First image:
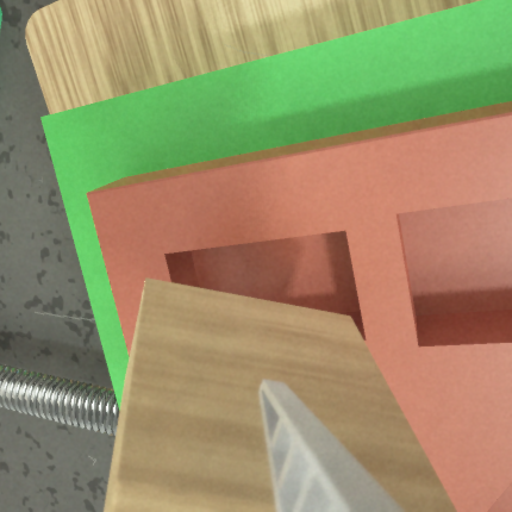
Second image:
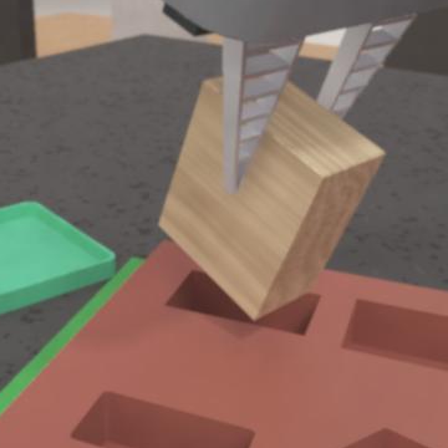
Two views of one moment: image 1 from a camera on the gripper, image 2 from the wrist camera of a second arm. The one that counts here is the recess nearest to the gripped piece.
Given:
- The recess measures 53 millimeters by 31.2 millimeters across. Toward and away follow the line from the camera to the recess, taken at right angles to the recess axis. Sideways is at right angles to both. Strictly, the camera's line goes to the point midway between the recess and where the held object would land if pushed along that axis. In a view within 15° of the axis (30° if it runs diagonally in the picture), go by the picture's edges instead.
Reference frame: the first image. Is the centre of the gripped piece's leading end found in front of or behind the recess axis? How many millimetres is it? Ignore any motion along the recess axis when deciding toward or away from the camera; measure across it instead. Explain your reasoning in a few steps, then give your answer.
The first image: leading end at (234, 347), recess at (260, 294)
The second image: leading end at (233, 257), recess at (243, 300)
Let g be the gap along the axis, d the offset away from the first image's camera, and s the offset to the right in the first image
s ≈ 1.1 mm
In the first image it looks 14.8 mm out along the axis: 0.43 g + 0.9 d - 0.01 s = 14.8
In the second image it looks 15.0 mm out along the axis: 0.87 g - 0.3 d - 0.4 s = 15.0
Solving: g = 20.1 mm, d = 6.8 mm
Final answer: 6.8 mm behind
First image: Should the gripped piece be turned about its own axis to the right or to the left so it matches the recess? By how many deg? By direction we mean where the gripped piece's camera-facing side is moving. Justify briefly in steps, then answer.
Across its leading end, its midline runs from (137, 329) to (330, 364)
Matched to the recess, that would run from (139, 368) to (333, 325)
So it's rolled about 27° to the right
Final answer: 27° left
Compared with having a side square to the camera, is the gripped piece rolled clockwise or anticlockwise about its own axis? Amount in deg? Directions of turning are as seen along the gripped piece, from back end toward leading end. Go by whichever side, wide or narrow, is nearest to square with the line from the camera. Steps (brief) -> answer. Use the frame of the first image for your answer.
Across its leading end, its midline runs from (137, 329) to (330, 364)
Square to the camera, that would run from (137, 360) to (334, 333)
So it's rolled about 21° clockwise
Final answer: 21° clockwise
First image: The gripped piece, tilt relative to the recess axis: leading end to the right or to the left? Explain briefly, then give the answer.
Leading end at (234, 347)
30 mm back along its center line: (247, 430)
If it were straight, that would be at (196, 413)
The difference has a component of 52.8 px to the right
At about 5.0 px/mm, that's 52.8 / 5.0 = 10.6 mm
Its back end leans asin(10.6 / 30) = 21° that way, so its leading end points to the left
Final answer: left
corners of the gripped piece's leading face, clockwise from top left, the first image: (147, 278), (347, 316), (314, 409), (127, 376)
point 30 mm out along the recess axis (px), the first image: (232, 342)
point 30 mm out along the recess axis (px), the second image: (248, 228)
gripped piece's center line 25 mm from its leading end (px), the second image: (255, 206)
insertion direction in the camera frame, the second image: [0.00, 0.91, 0.42]
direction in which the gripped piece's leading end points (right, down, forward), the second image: [-0.21, 0.73, 0.65]
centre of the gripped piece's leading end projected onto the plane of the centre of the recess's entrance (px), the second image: (230, 305)
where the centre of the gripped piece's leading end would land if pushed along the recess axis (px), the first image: (252, 315)
